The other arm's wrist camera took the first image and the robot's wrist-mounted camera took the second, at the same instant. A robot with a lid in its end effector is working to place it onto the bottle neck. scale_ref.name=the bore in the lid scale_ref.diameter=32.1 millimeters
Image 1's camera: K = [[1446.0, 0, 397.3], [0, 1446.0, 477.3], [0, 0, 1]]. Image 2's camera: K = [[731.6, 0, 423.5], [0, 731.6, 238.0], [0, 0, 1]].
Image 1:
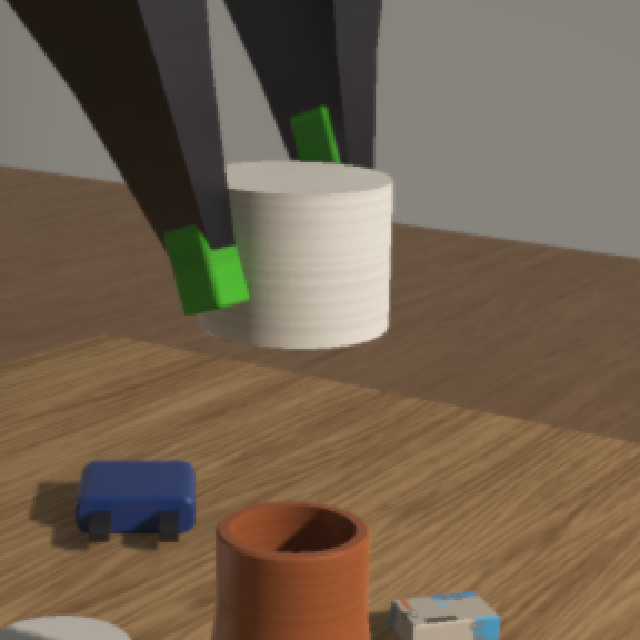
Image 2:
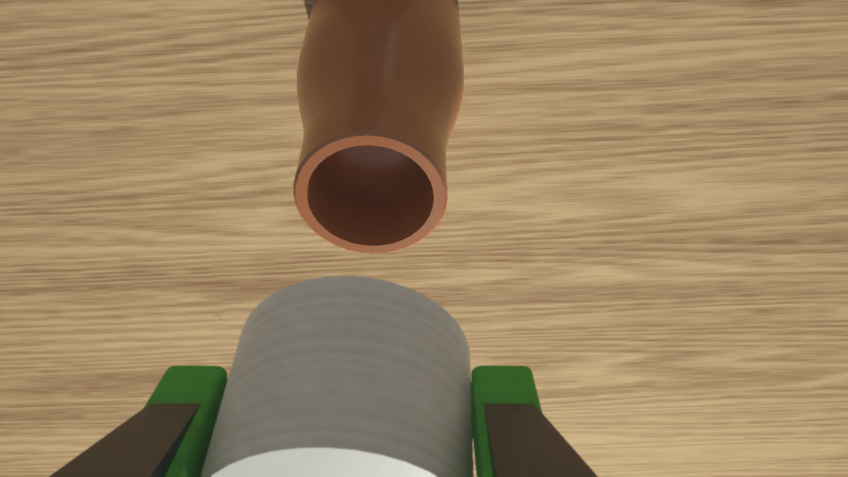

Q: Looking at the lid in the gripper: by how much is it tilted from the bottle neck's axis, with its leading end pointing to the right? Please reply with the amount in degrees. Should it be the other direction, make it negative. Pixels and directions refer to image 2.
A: 1

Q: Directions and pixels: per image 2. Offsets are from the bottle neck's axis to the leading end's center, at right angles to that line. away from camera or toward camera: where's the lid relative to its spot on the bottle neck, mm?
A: toward camera, 1.0 mm

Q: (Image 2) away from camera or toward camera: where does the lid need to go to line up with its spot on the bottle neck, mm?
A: away from camera, 1.0 mm
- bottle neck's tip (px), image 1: (293, 527)
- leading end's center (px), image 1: (294, 324)
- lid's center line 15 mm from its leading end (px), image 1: (294, 245)
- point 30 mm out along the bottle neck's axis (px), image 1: (297, 382)
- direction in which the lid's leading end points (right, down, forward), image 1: [-0.04, 0.93, 0.36]
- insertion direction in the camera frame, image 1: [-0.05, 0.94, 0.34]
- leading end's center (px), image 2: (355, 357)
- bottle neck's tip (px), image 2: (370, 198)
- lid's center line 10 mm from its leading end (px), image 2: (349, 410)
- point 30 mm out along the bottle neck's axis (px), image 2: (360, 308)
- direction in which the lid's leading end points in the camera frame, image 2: [0.02, -0.66, 0.75]
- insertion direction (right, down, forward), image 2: [0.00, -0.66, 0.75]
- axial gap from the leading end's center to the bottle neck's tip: 41.3 mm
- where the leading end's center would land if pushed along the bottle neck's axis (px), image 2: (370, 194)
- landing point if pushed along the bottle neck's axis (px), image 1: (289, 526)

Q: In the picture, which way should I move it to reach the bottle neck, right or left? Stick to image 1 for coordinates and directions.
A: right

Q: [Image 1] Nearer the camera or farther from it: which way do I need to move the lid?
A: Nearer the camera.

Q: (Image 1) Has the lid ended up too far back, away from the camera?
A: Yes
